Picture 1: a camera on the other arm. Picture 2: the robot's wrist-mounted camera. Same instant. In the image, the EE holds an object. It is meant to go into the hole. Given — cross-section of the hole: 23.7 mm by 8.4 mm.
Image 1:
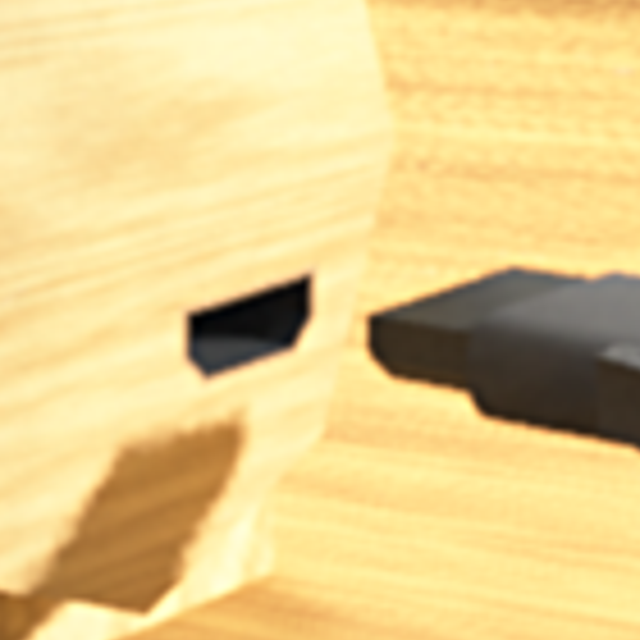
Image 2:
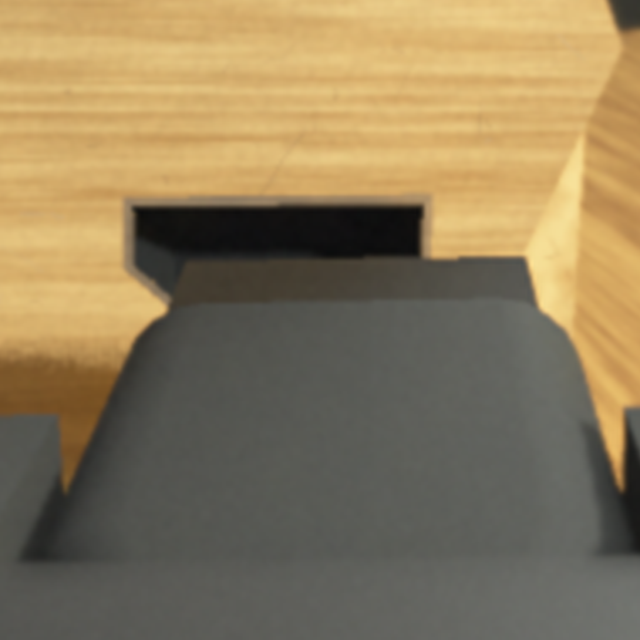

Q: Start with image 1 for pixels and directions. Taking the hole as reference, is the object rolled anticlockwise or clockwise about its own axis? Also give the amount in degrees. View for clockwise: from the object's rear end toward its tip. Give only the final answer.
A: 3° anticlockwise

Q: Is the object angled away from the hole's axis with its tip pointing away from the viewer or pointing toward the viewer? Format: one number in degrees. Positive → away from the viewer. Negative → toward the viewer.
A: 8

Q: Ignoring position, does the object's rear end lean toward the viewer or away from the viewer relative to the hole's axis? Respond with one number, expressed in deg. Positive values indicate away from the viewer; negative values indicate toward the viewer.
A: -8

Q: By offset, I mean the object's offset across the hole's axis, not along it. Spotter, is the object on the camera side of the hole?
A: No
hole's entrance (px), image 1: (251, 327)
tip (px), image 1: (439, 325)
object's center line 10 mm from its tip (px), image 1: (512, 337)
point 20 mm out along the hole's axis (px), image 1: (402, 355)
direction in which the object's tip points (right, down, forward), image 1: [-0.63, -0.18, 0.75]
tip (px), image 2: (357, 313)
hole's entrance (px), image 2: (278, 253)
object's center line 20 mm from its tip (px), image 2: (349, 418)
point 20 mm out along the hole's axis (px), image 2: (297, 342)
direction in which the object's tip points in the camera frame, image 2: [0.03, -0.21, 0.98]
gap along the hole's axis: 22.0 mm
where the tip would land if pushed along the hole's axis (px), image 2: (327, 219)
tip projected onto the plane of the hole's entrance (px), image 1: (272, 296)

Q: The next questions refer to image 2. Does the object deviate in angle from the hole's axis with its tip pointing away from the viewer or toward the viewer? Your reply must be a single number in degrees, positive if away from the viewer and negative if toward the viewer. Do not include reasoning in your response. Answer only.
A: 4

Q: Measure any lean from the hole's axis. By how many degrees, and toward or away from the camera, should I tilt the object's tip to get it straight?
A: 4 degrees, toward the camera.
